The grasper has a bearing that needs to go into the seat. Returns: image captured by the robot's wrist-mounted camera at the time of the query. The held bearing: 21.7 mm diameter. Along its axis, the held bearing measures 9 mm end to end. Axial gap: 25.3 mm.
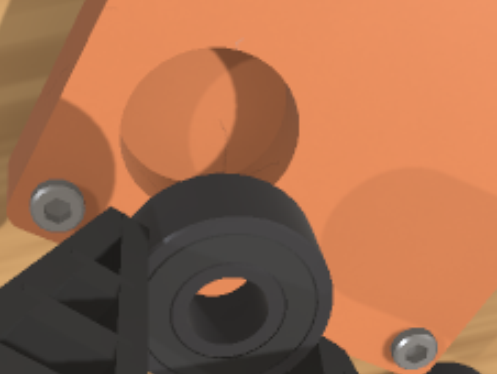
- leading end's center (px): [216, 264]
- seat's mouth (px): [210, 135]
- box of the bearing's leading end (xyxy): [114, 173, 315, 344]
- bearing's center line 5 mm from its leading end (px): [222, 290]
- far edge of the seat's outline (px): [230, 210]
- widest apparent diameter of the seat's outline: 181 px
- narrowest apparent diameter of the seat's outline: 164 px
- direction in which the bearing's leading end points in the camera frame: [-0.15, -0.62, 0.77]
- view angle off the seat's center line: 27°
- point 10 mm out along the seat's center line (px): [222, 174]
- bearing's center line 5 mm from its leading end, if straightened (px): [222, 290]
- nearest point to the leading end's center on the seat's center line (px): [243, 243]
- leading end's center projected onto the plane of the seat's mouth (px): [187, 153]
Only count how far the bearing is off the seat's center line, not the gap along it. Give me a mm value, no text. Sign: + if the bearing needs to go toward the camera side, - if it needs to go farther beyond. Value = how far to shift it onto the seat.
1.5
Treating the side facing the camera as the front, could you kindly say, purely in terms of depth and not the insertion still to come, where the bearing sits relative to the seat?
Behind it
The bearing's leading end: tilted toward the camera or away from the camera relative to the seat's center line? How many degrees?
0°
